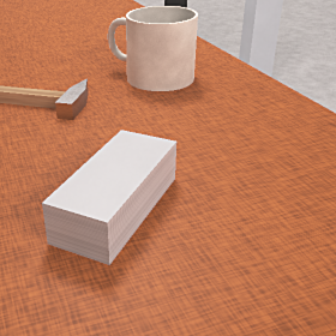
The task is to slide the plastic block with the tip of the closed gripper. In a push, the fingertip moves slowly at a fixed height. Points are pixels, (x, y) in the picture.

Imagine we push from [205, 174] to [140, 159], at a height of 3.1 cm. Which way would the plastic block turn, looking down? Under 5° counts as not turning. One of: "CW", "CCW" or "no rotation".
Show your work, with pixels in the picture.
In the picture, it goes mostly left.
The center of mass is at [116, 189]. Projected to the push's height, it's at [115, 177].
The push's line passes above the center of mass.
Pushing left, above the center of mass, turns it counterclockwise.
Answer: CCW
